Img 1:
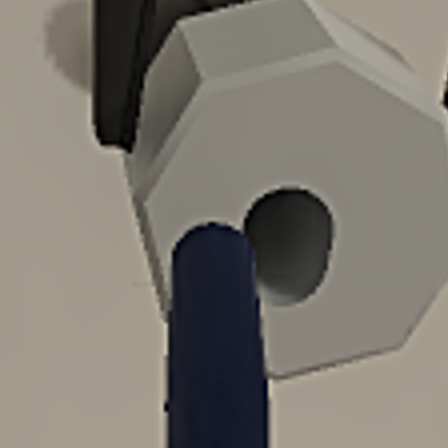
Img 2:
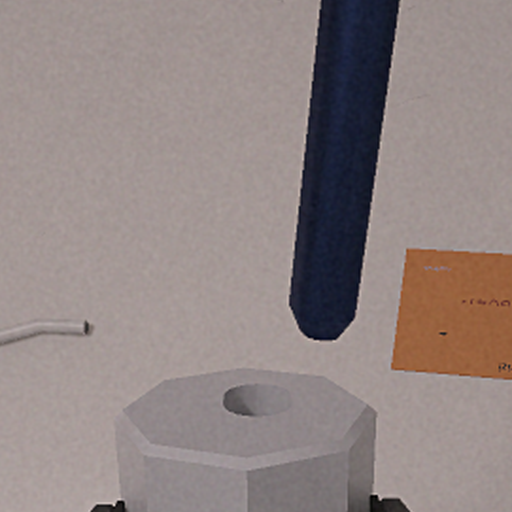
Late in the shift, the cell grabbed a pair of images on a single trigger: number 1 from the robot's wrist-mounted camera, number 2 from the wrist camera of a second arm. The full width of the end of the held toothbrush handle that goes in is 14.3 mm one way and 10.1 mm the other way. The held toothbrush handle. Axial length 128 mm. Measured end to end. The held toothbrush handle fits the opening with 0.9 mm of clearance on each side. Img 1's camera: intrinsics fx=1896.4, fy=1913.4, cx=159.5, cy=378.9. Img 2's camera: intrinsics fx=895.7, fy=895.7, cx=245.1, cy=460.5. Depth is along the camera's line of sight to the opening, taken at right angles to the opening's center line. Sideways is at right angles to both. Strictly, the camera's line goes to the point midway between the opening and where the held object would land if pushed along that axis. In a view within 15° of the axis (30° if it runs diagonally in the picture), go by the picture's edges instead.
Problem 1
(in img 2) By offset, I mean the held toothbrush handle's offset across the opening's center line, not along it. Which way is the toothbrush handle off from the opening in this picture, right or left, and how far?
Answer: Right, 10.6 mm
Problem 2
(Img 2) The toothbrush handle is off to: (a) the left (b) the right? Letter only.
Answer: b
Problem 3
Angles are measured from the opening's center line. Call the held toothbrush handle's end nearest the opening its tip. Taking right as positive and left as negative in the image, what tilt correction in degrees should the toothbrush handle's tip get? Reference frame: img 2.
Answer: 6.0°
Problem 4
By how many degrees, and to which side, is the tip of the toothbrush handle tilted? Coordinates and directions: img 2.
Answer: 6.0° to the left
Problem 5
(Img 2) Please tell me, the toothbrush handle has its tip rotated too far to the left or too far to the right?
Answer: Too far to the left.
